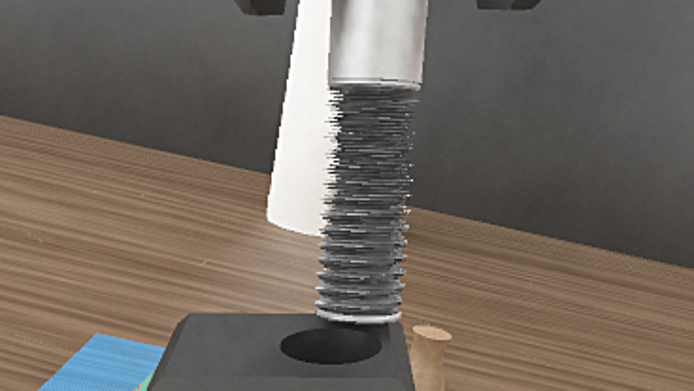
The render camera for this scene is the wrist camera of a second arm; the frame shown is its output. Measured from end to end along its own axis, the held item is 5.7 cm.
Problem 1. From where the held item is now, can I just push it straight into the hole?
Not yet. Tilt the held item's tail end 3° to the left and 9° toward the viewer, pivoting on its tip. Shift the held item 3 mm to the left and 8 mm toward the viewer. Then slide it straight in.
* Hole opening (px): (330, 345)
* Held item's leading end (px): (357, 316)
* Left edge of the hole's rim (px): (279, 344)
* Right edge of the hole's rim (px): (381, 345)
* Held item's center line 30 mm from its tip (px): (374, 75)
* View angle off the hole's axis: 69°
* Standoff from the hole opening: 1 mm
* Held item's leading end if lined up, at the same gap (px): (330, 336)
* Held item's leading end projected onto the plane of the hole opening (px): (357, 324)
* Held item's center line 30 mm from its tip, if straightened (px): (363, 75)
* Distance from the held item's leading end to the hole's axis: 9 mm
